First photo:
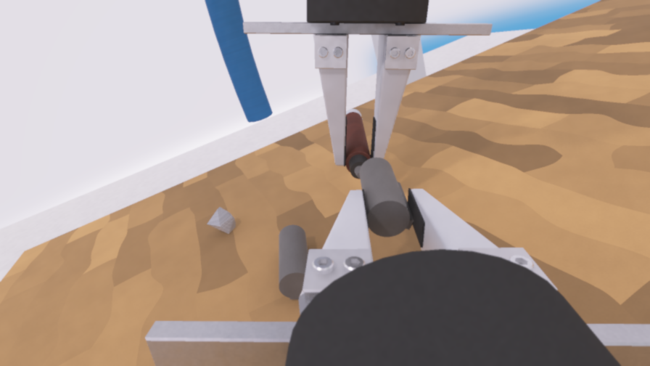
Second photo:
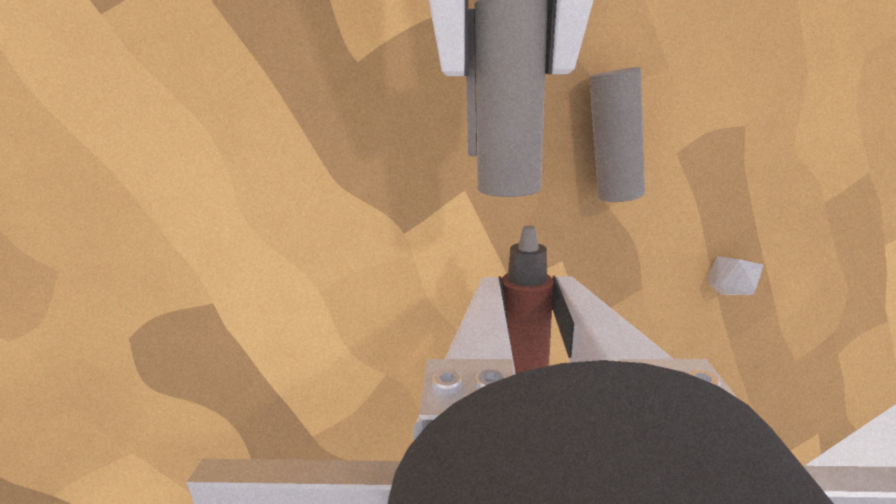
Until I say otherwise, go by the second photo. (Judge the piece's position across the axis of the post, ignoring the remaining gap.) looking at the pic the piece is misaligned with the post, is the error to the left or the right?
to the left

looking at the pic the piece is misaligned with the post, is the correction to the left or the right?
to the right

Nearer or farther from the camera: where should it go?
farther

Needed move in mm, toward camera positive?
-10 mm

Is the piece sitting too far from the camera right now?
No
